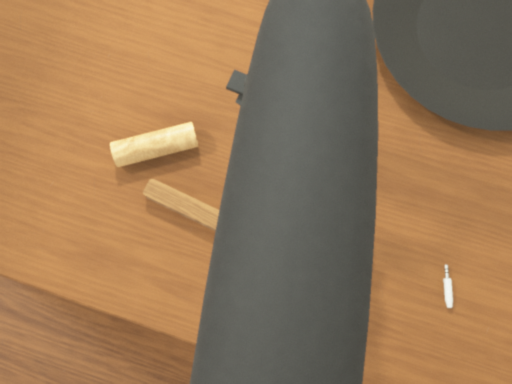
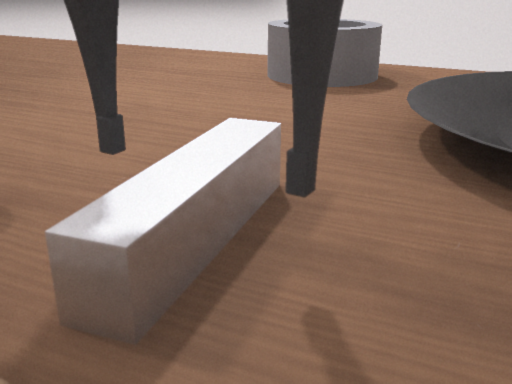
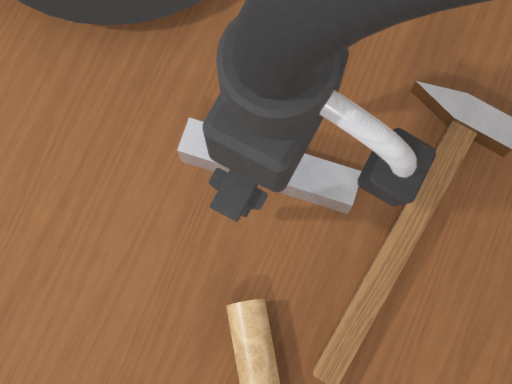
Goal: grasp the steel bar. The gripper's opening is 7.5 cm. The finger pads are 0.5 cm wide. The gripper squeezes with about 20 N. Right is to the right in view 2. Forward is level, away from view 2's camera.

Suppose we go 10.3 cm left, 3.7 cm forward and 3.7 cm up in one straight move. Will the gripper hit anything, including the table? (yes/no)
no
